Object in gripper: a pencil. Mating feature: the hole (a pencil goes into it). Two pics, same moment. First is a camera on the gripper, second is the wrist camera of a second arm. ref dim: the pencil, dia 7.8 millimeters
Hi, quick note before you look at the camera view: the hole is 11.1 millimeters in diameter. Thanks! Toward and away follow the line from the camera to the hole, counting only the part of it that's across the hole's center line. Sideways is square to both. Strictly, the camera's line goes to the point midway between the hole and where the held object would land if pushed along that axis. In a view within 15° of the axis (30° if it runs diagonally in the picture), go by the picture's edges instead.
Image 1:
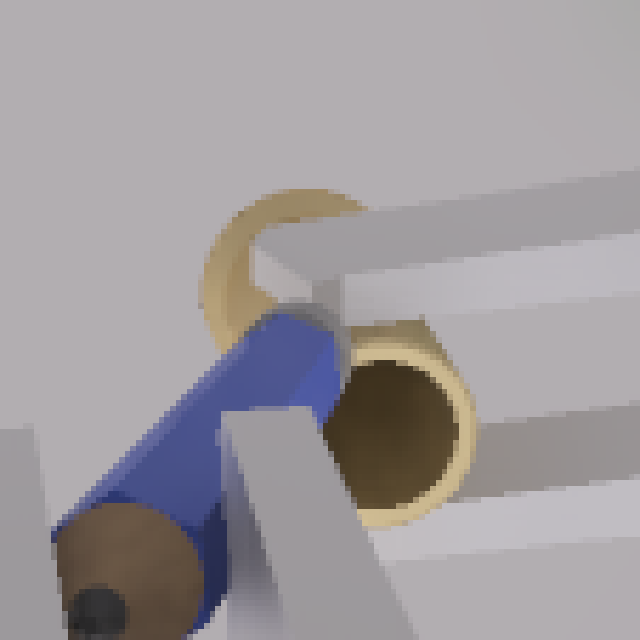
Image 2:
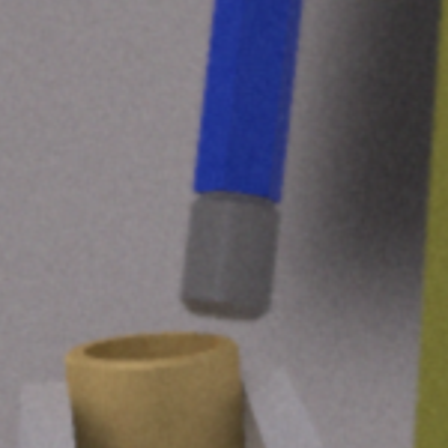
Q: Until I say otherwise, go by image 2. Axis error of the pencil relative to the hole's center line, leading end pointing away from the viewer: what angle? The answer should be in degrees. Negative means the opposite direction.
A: -13

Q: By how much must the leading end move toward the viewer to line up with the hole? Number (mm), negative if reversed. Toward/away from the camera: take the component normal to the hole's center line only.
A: 6.4

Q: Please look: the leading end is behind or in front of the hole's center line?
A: Behind

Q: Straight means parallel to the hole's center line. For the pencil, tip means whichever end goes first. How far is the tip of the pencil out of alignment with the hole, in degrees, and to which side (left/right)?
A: 10 degrees, left

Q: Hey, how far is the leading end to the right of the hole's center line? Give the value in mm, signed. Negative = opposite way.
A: 6.1

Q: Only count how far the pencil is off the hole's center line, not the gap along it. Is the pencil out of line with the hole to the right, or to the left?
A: right
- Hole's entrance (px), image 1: (381, 435)
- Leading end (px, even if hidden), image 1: (299, 354)
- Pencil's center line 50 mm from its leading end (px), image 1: (228, 446)
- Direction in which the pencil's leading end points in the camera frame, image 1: [0.15, -0.04, 0.99]
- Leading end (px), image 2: (223, 317)
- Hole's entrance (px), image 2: (151, 346)
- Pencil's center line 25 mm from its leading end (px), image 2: (255, 29)
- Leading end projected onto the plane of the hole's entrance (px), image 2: (224, 328)
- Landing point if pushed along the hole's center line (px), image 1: (297, 350)

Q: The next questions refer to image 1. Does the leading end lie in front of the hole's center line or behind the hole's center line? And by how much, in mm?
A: In front, 8.5 mm

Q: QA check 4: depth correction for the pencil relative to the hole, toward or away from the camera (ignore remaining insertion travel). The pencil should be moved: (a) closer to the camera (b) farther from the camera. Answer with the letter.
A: b

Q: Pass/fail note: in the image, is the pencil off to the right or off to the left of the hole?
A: Off to the left

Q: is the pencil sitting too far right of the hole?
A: no
